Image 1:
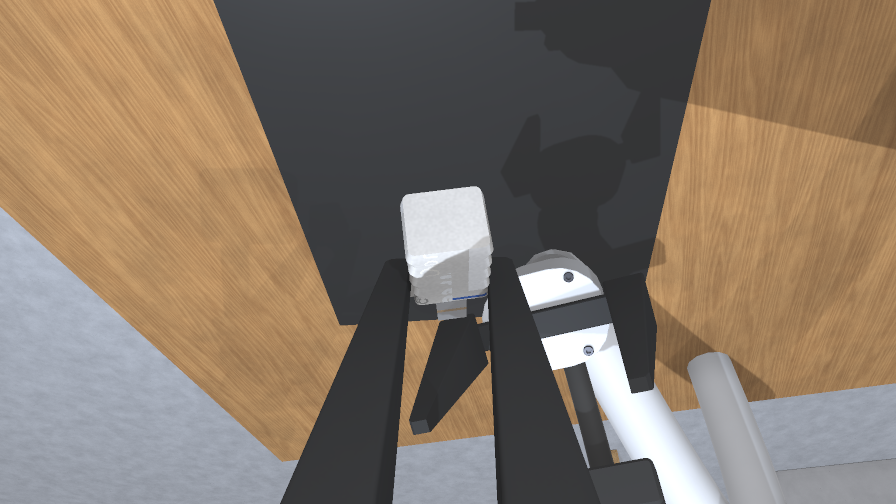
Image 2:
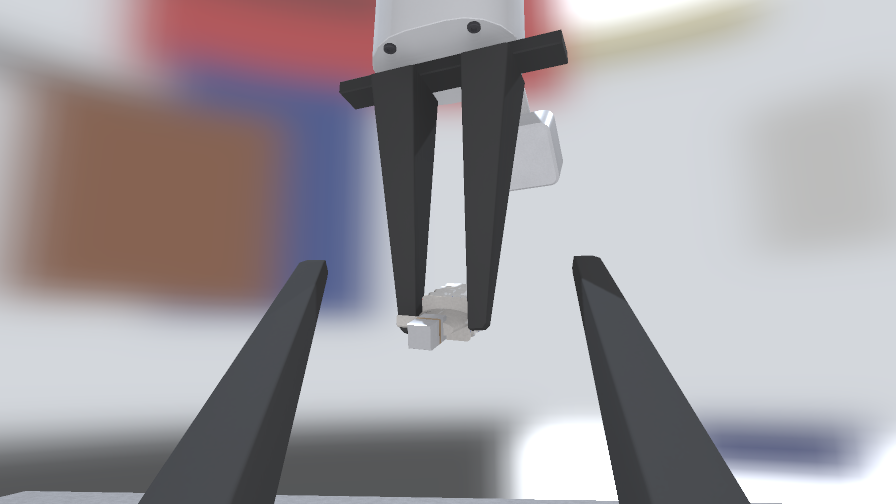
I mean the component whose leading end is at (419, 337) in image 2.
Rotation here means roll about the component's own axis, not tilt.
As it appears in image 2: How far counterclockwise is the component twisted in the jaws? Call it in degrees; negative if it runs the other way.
-7
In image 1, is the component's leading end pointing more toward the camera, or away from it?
away
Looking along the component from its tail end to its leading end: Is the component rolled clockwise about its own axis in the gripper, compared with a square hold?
no
